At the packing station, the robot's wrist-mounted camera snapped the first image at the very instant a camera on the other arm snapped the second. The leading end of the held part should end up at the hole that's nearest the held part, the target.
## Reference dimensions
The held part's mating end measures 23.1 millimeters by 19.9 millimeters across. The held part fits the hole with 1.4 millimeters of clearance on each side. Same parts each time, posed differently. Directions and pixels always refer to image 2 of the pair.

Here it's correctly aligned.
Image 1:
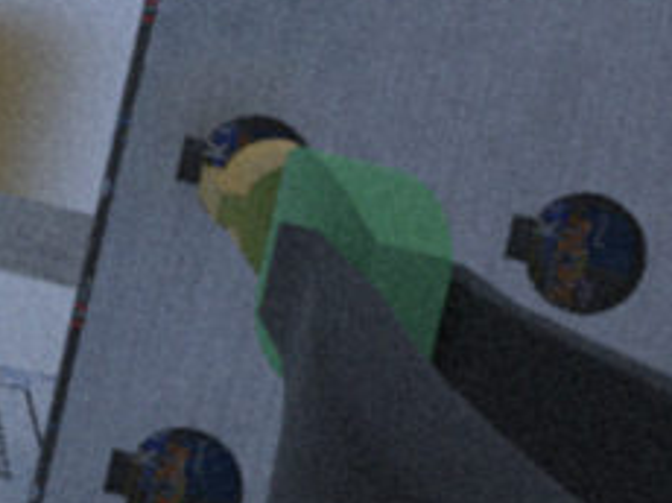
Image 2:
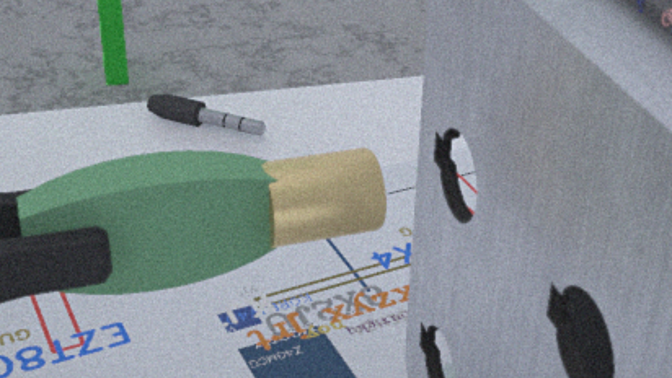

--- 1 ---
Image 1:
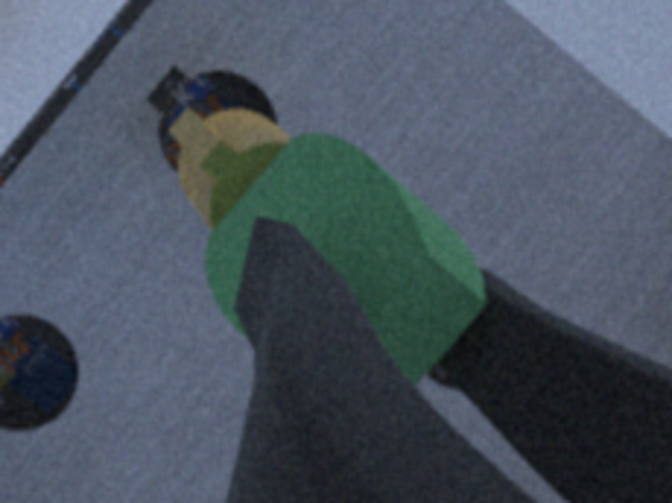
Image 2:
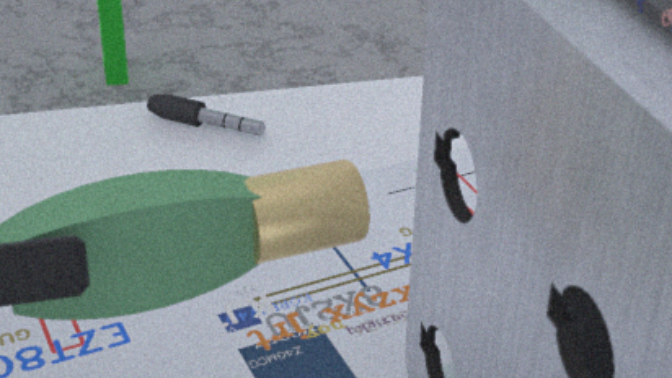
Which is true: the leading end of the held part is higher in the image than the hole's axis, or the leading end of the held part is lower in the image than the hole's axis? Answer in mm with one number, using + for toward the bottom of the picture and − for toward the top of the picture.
+1.9
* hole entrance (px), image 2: (457, 175)
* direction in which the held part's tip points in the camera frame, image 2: [0.91, -0.18, 0.38]

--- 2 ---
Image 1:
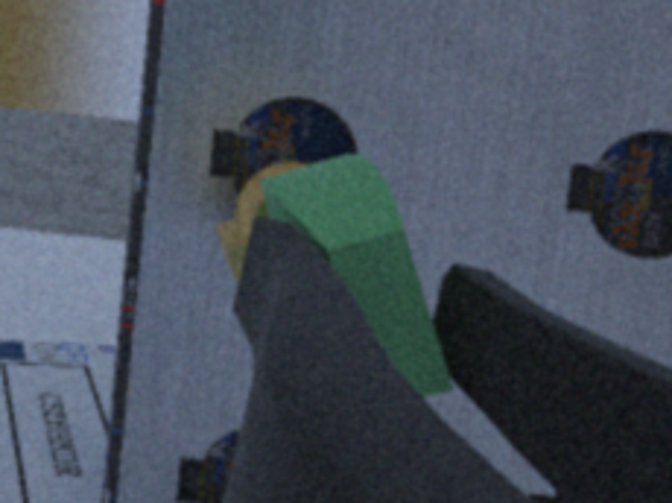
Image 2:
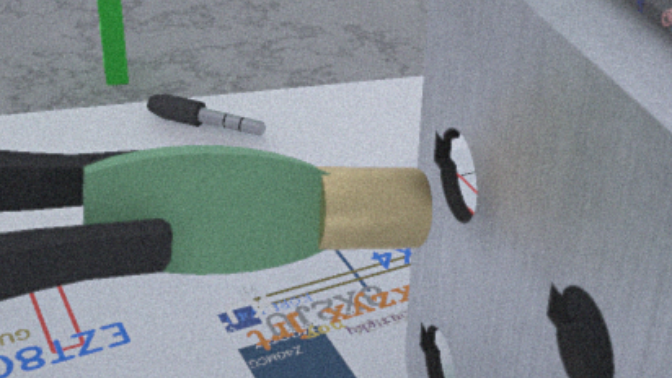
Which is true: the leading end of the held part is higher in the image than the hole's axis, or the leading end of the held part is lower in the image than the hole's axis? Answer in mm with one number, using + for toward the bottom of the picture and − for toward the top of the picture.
+6.3
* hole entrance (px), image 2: (457, 175)
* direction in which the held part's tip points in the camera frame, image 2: [0.94, 0.01, 0.35]

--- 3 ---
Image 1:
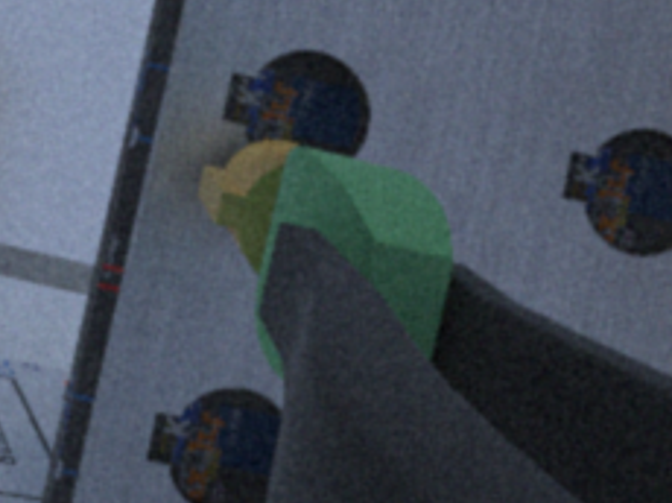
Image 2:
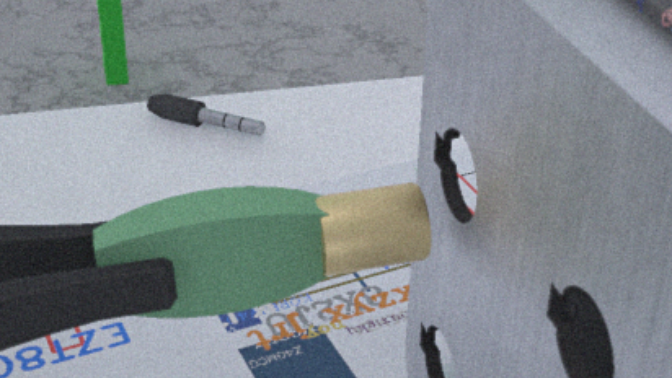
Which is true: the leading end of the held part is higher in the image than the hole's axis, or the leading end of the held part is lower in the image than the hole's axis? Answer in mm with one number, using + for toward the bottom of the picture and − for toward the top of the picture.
+9.5
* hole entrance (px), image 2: (457, 175)
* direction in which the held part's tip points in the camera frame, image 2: [0.96, -0.14, 0.24]
